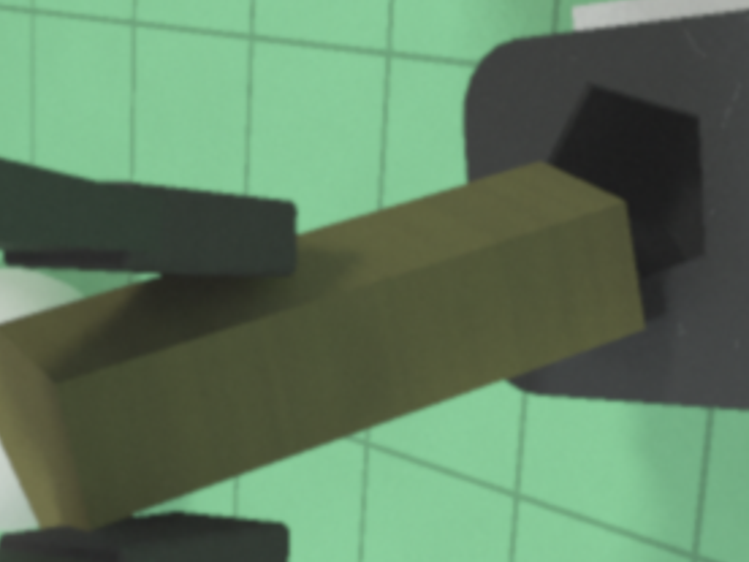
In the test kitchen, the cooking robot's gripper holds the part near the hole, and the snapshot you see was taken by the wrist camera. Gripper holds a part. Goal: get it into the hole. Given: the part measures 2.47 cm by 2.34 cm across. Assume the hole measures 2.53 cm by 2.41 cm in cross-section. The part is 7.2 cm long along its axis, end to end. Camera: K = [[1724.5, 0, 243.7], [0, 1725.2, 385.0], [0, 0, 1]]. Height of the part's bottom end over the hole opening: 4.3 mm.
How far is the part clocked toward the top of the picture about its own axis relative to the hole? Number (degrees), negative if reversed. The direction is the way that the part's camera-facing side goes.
-0.7
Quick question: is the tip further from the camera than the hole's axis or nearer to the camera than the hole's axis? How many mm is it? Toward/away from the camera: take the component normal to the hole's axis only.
further, 5 mm
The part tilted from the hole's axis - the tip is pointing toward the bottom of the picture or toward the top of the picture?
up
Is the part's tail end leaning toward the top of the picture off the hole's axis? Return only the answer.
no
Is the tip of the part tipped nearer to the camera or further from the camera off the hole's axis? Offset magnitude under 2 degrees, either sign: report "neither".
nearer
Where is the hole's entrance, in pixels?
x=622, y=190
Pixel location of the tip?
x=577, y=261
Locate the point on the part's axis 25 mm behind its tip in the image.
x=408, y=317
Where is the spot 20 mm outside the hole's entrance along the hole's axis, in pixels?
x=515, y=205
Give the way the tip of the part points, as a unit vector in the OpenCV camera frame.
[0.86, -0.29, 0.42]
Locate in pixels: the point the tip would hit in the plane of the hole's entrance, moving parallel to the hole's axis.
x=598, y=257
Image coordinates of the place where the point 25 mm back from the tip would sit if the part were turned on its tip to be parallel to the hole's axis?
x=438, y=285
